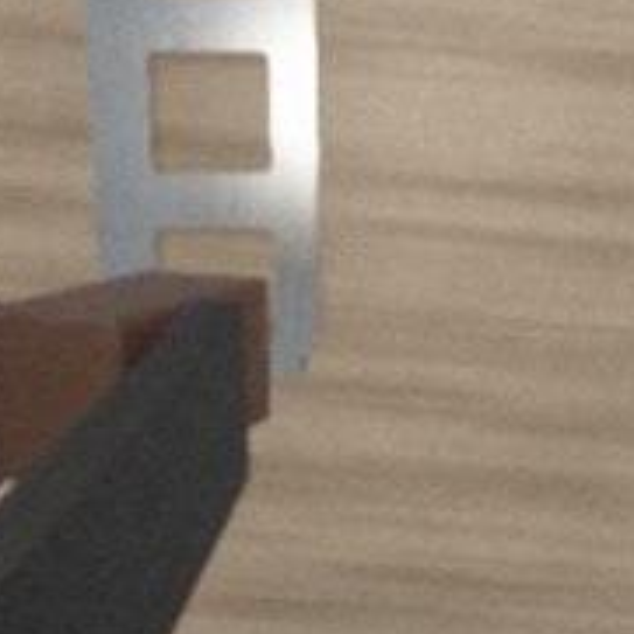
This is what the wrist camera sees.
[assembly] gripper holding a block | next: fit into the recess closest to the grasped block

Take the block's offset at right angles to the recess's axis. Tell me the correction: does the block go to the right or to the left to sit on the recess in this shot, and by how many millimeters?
To the left, 8.3 millimeters

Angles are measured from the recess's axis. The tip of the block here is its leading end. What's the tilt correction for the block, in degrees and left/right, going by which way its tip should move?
20° left

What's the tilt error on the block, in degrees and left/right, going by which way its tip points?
20° right
